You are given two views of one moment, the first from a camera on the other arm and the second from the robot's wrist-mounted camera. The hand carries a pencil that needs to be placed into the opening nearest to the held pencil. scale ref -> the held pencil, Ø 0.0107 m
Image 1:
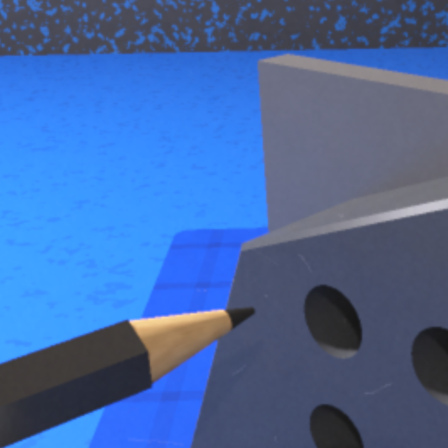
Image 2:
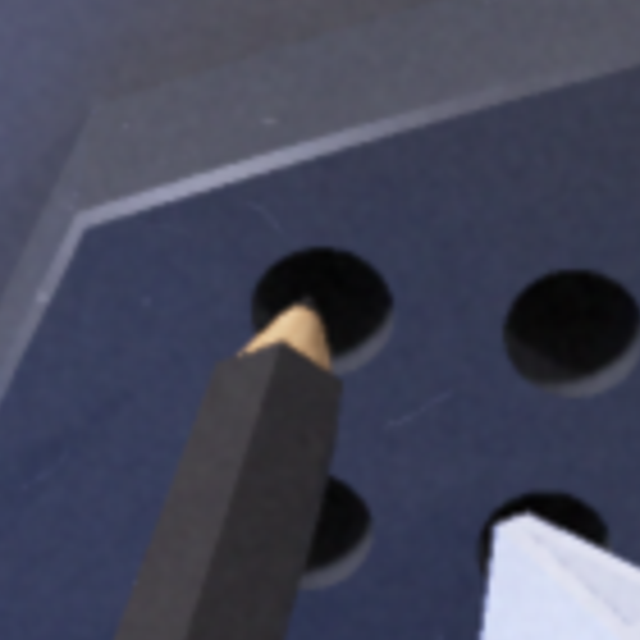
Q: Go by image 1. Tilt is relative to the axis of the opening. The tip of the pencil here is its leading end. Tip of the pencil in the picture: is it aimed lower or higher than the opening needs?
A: lower
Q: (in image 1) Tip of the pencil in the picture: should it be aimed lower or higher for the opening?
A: higher
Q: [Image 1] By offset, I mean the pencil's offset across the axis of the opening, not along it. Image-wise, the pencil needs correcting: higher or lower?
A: Lower
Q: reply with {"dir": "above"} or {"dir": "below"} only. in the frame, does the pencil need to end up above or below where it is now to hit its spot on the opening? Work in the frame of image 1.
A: {"dir": "below"}
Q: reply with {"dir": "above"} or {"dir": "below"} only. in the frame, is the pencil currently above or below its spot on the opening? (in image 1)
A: {"dir": "above"}
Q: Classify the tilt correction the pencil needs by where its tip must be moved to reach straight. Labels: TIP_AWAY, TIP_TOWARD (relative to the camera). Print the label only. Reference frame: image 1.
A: TIP_AWAY
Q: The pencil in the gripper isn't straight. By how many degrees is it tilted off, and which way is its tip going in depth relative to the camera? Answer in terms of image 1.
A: 6°, tip toward the camera
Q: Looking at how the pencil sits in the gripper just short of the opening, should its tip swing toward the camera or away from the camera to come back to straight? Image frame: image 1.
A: Its tip should swing 6° away from the camera.
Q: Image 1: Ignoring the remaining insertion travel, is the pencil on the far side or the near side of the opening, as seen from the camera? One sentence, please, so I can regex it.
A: It is on the near side.
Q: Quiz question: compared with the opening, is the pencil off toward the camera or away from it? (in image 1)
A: Toward it
